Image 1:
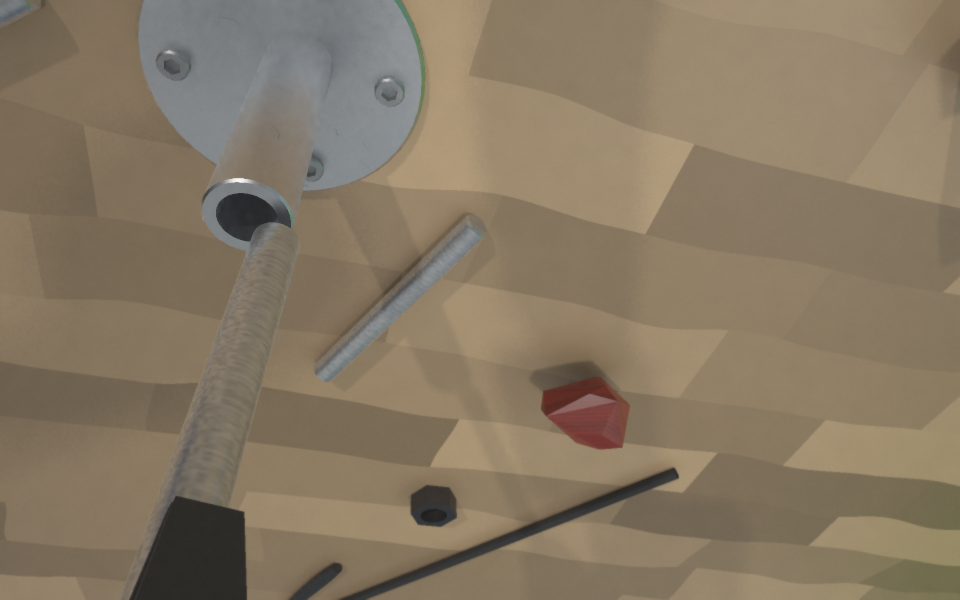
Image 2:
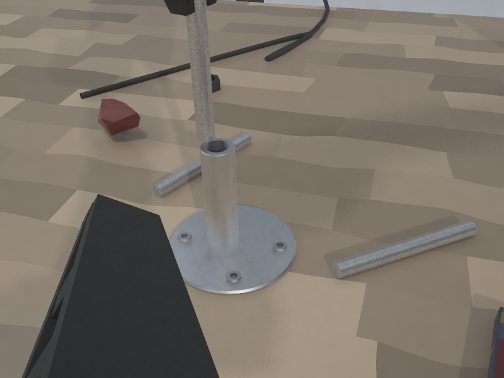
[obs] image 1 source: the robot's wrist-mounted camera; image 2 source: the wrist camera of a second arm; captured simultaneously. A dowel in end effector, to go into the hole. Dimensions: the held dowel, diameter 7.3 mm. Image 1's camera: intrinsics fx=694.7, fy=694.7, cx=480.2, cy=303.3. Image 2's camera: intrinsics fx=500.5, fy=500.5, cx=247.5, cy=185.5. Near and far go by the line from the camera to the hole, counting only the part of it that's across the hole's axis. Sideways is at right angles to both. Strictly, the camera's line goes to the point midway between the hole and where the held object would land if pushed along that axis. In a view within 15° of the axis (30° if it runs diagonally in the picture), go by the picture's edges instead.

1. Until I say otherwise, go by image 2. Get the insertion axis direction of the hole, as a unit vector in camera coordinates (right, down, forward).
[0.02, 0.81, 0.58]
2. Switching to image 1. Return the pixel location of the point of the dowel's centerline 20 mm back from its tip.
(249, 325)
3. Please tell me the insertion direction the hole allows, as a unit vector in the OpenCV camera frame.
[-0.04, -0.69, 0.72]
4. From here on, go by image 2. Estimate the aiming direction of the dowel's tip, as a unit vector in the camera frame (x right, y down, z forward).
[0.01, 0.79, 0.62]
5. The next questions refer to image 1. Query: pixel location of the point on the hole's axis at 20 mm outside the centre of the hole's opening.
(217, 305)
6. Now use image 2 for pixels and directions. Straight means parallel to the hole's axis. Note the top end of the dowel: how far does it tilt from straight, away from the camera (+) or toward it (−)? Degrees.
-3°
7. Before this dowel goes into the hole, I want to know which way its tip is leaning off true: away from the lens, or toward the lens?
Away from the lens
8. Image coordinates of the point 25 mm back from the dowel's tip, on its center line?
(201, 81)
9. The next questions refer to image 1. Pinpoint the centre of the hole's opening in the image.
(247, 218)
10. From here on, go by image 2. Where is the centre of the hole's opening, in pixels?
(217, 146)
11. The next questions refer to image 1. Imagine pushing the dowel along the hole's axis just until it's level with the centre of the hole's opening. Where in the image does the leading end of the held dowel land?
(279, 230)
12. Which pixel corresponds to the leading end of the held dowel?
(277, 239)
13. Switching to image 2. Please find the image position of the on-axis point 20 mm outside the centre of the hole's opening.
(214, 101)
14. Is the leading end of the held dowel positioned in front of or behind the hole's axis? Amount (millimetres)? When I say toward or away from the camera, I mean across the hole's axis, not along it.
3.1 mm behind
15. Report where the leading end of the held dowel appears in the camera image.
(206, 138)
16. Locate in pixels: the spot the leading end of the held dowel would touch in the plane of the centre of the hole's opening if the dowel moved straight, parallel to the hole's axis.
(206, 143)
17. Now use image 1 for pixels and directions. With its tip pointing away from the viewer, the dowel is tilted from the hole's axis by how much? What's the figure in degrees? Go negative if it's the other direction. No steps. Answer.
2
